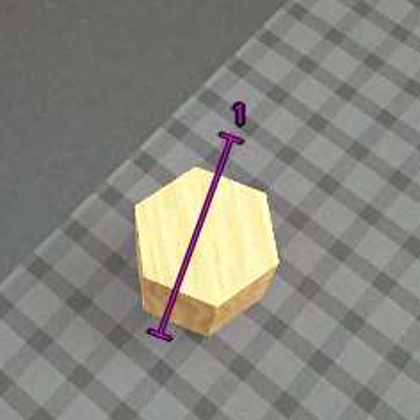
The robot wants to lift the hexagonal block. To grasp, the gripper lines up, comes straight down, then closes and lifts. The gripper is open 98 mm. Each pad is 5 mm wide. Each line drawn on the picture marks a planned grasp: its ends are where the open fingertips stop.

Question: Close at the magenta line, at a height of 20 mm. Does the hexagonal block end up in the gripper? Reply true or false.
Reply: true
